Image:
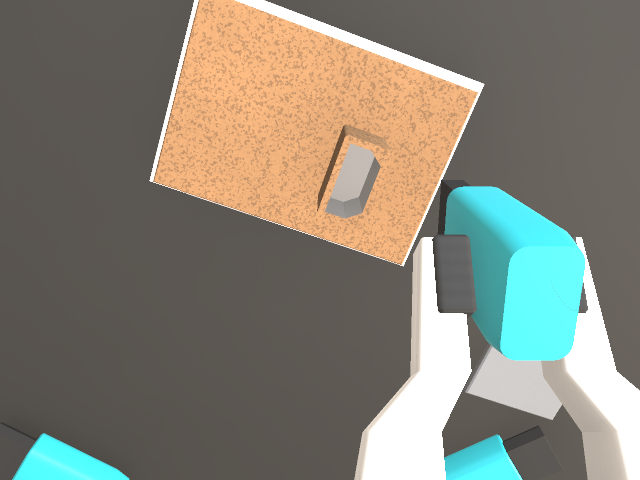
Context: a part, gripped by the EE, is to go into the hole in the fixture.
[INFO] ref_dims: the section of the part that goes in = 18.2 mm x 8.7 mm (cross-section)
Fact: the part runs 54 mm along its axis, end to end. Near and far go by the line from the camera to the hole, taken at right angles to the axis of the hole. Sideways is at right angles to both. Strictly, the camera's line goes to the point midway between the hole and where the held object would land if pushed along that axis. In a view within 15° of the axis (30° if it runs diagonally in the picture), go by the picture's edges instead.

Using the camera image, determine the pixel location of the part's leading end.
(456, 215)
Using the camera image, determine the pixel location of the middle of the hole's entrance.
(354, 184)
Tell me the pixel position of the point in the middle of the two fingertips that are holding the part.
(493, 246)
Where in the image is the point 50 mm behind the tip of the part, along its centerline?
(531, 294)
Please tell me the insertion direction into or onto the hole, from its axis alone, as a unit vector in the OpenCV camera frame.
[0.01, -0.35, 0.94]
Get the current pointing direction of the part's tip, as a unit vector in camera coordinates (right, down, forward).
[0.00, -0.29, 0.96]
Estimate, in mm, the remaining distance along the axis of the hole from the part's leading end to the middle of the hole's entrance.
Hard to tell when looking along the axis: roughly 0 to 11 mm. A look from the side would help.
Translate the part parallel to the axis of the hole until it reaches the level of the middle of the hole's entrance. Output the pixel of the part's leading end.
(451, 209)
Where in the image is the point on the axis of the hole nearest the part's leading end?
(355, 189)
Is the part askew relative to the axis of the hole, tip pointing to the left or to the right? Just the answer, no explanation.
Left
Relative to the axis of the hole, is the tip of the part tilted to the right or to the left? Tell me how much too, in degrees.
Left, 2 degrees
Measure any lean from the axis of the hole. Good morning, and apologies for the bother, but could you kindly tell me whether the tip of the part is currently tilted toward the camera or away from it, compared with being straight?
Away
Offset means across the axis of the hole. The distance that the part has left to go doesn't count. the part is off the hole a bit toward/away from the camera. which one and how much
away, 17.3 mm
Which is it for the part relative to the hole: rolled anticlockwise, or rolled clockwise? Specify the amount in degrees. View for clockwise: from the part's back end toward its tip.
Anticlockwise, 19 degrees
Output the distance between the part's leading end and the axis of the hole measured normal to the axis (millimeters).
25.9 mm
